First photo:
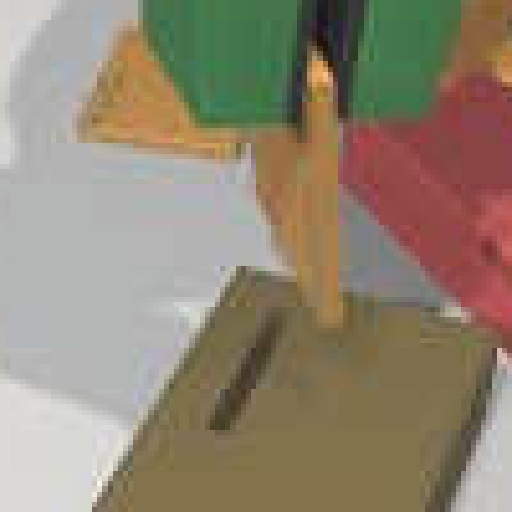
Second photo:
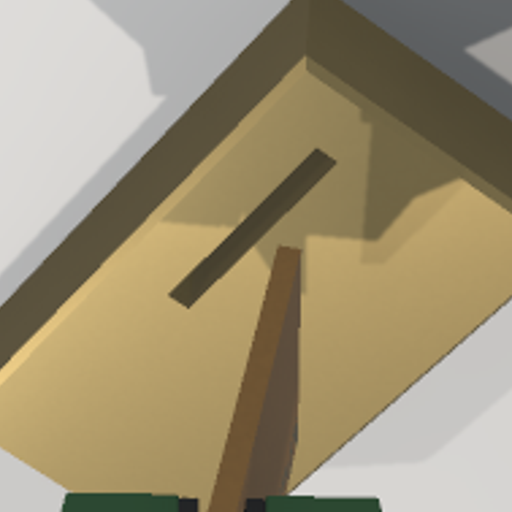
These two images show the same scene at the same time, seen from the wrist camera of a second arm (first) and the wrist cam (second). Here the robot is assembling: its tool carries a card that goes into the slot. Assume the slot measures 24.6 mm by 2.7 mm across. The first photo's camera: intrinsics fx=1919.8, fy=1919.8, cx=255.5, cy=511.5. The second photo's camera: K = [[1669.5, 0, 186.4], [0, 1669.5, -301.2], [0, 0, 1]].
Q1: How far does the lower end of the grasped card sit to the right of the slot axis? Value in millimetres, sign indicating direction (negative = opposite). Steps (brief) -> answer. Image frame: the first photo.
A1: Leading end at (297, 258), slot at (251, 367)
Gap along the axis ≈ 14.7 mm
Pushed straight in, it lands at (289, 362)
Its miss has a component of 36.7 px to the right
Scale that way ≈ 8.59 px/mm
Offset = 36.7 / 8.59 = 4.3 mm
Answer: 4.3

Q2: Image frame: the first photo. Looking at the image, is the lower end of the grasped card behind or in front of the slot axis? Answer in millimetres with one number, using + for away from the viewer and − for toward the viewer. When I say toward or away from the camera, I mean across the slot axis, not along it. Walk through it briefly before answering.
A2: The first photo: leading end at (297, 258), slot at (251, 367)
The second photo: leading end at (288, 343), slot at (250, 230)
Let g be the gap along the axis, d the offset away from the first photo's camera, and s the offset to the right in the first photo
s ≈ 4.3 mm
In the first photo it looks 12.5 mm out along the axis: 0.78 g + 0.62 d - 0.01 s = 12.5
In the second photo it looks 9.4 mm out along the axis: 0.65 g - 0.73 d + 0.22 s = 9.4
Solving: g = 14.8 mm, d = 1.6 mm
Answer: 1.6

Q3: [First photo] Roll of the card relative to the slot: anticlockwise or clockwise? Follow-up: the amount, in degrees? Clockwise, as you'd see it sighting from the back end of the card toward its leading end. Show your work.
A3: Across its leading end, its midline runs from (288, 260) to (306, 255)
Matched to the slot, that would run from (288, 256) to (306, 259)
So it's rolled about 37° anticlockwise
Answer: Anticlockwise, 37°

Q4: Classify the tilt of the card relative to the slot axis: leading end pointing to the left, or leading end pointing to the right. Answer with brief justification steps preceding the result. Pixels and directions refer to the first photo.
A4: Leading end at (297, 258)
10 mm back along its center line: (293, 187)
If it were straight, that would be at (303, 182)
The difference has a component of 9.4 px to the left
At about 9.27 px/mm, that's 9.4 / 9.27 = 1.0 mm
Its back end leans asin(1.0 / 10) = 6° that way, so its leading end points to the right
Answer: Right

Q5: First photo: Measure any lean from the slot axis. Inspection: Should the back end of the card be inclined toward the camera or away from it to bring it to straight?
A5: The back end should be inclined 6° away from the camera.

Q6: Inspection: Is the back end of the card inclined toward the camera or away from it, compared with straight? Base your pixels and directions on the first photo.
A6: The back end is inclined 6° toward the camera.

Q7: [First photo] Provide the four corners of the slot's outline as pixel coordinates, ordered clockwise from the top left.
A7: (274, 306), (295, 311), (227, 434), (204, 428)

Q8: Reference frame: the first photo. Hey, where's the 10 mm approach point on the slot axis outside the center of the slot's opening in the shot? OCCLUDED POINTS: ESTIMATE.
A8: (256, 298)

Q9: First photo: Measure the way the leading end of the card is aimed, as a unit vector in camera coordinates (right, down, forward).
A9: [0.06, 0.66, 0.75]

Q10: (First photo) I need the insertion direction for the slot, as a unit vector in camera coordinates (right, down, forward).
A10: [-0.05, 0.73, 0.68]

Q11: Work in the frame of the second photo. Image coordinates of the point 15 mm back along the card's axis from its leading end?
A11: (255, 481)

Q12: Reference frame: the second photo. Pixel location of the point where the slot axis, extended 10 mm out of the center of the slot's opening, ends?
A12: (243, 302)

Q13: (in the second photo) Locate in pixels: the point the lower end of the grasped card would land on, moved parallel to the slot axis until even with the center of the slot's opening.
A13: (296, 234)
